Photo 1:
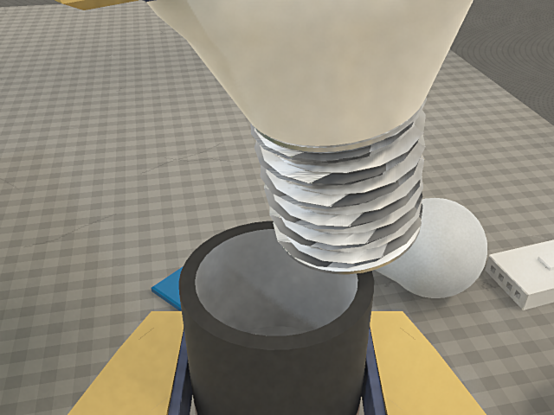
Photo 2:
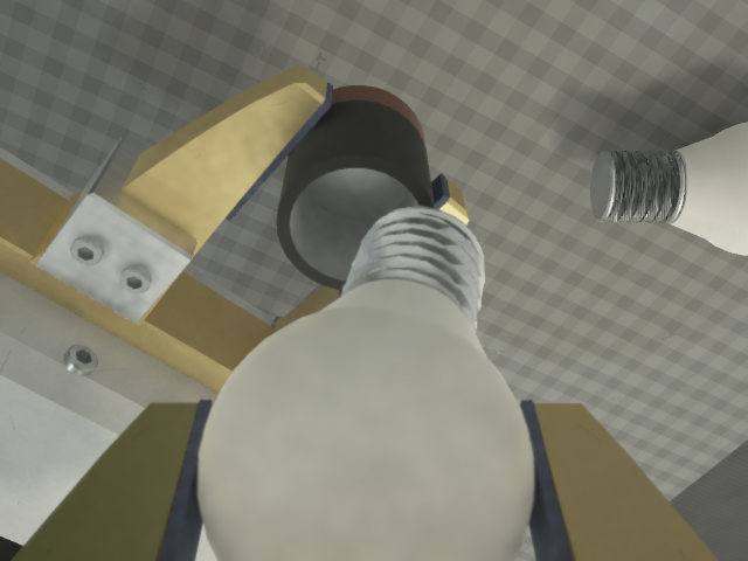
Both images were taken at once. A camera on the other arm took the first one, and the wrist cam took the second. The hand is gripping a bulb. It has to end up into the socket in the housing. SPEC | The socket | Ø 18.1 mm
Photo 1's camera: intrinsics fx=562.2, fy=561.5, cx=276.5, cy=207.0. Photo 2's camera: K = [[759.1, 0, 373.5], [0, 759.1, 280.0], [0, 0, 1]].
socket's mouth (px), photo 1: [276, 276]
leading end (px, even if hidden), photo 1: [347, 222]
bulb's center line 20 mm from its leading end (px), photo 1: [330, 63]
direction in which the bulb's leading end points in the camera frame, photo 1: [0.16, 0.74, 0.65]
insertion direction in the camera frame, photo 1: [0.00, 0.83, 0.55]
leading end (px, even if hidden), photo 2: [423, 258]
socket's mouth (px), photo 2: [356, 227]
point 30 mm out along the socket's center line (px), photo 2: [352, 380]
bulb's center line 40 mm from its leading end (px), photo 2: [357, 500]
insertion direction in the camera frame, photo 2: [-0.01, -0.58, 0.81]
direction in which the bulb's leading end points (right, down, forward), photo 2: [0.20, -0.57, 0.79]
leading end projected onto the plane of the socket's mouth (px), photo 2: [421, 240]
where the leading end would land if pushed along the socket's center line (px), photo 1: [345, 252]
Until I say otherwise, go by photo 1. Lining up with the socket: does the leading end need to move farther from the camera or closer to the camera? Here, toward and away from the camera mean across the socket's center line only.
closer
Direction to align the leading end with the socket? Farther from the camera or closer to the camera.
closer
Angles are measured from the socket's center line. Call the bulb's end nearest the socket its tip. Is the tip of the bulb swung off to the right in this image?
Yes.
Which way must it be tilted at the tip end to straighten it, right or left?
left
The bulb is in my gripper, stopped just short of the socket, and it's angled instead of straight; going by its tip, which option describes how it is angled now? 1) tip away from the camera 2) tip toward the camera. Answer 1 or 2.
1
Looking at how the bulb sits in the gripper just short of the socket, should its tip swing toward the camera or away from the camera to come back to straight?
Its tip should swing 9° toward the camera.
